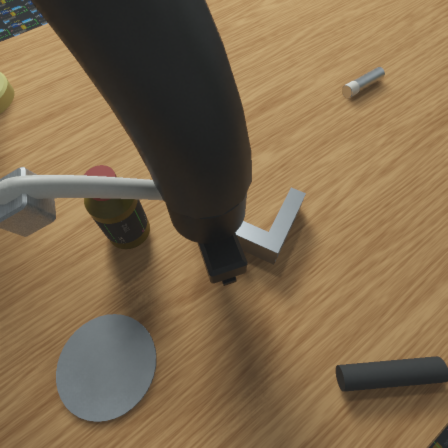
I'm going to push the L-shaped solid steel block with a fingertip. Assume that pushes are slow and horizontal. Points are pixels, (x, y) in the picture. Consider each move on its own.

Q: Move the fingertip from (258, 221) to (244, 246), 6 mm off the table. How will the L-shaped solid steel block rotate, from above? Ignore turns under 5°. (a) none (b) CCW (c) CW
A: b

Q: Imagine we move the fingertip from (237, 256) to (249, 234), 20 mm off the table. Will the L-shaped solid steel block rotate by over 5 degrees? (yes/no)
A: yes

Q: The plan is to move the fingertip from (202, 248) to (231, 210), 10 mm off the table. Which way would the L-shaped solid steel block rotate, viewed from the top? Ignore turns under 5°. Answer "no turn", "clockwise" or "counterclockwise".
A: clockwise
